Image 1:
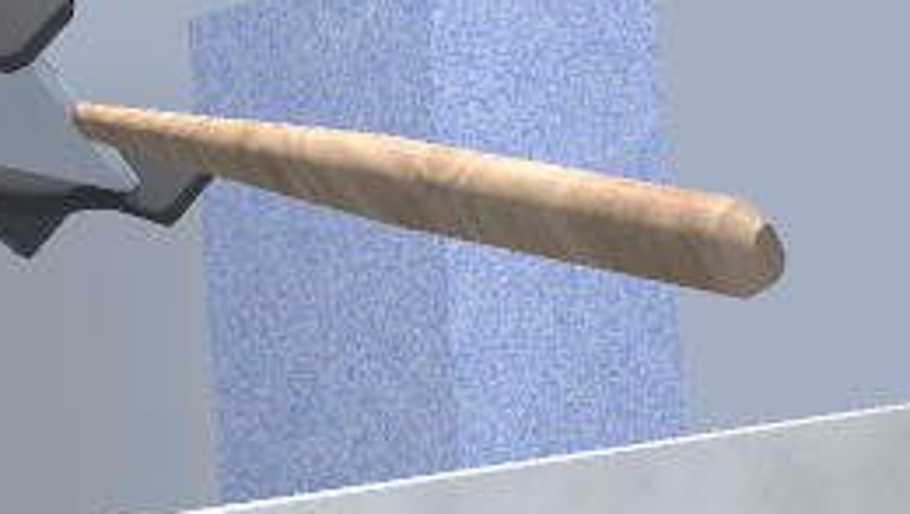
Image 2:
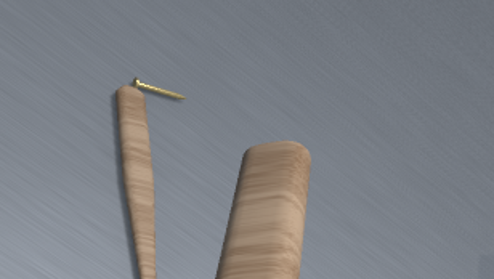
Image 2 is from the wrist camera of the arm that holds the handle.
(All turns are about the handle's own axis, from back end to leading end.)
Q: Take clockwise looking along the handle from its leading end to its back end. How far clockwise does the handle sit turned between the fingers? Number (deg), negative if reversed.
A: 4
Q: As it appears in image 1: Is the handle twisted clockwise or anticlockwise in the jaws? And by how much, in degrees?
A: 4 degrees clockwise
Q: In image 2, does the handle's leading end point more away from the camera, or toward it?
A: Away
